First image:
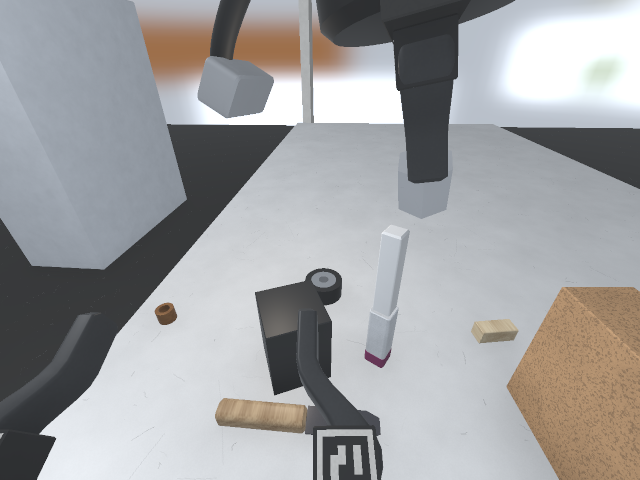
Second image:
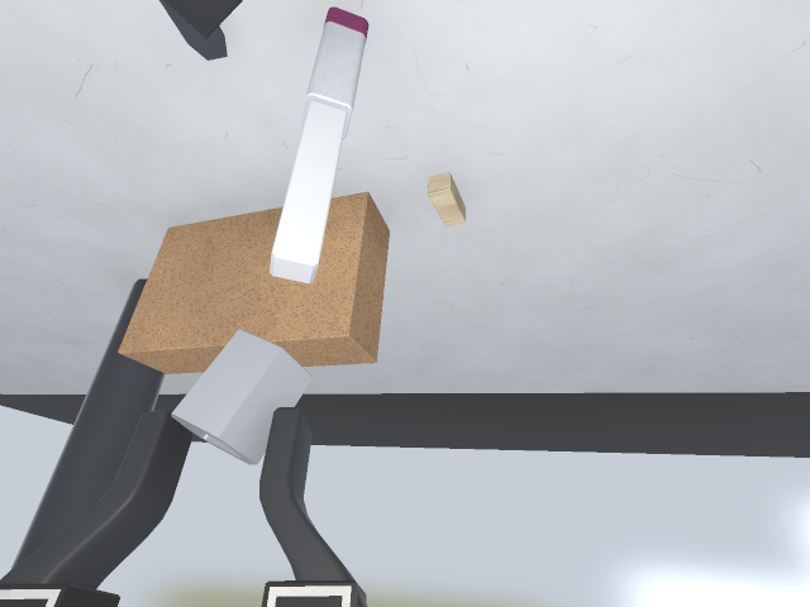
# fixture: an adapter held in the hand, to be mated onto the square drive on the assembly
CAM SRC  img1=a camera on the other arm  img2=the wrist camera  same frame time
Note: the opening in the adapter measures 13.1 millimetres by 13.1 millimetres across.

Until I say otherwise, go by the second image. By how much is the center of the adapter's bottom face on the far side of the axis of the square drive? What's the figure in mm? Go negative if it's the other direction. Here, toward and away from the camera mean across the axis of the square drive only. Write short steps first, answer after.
The second image: leading end at (272, 358), square drive at (292, 271)
The first image: leading end at (422, 200), square drive at (396, 230)
Let g be the gap along the axis, d the offset away from the second image's camera, and s the offset to the right in the second image
s ≈ -0.2 mm
In the second image it looks 24.9 mm out along the axis: 0.86 g + 0.5 d = 24.9
In the first image it looks 10.8 mm across the axis (right is positive): 0.94 d + 0.35 s = 10.8
Solving: g = 22.2 mm, d = 11.6 mm
=> 11.6

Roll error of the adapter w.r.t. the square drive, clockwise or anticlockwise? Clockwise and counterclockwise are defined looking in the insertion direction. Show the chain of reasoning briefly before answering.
Across its leading end, its midline runs from (236, 341) to (311, 375)
Matched to the square drive, that would run from (233, 335) to (311, 381)
So it's rolled about 21° anticlockwise
=> Anticlockwise

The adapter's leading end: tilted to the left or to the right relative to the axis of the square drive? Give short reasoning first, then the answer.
Leading end at (272, 358)
20 mm back along its center line: (226, 422)
If it were straight, that would be at (256, 431)
The difference has a component of 31.2 px to the left
At about 4.12 px/mm, that's 31.2 / 4.12 = 7.6 mm
Its tail end leans asin(7.6 / 20) = 22° that way, so its leading end points to the right
=> Right
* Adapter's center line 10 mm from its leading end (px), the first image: (423, 186)
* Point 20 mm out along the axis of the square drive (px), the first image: (400, 198)
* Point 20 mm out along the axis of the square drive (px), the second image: (278, 336)
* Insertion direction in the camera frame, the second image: [0.06, -0.88, 0.47]
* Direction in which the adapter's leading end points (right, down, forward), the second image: [0.42, -0.75, 0.51]
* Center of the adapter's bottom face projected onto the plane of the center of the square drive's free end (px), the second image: (287, 289)
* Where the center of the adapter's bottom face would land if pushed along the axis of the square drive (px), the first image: (415, 236)

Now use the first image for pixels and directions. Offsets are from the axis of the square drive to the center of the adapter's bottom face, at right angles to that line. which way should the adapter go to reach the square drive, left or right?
left

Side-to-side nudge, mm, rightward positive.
-10.9 mm
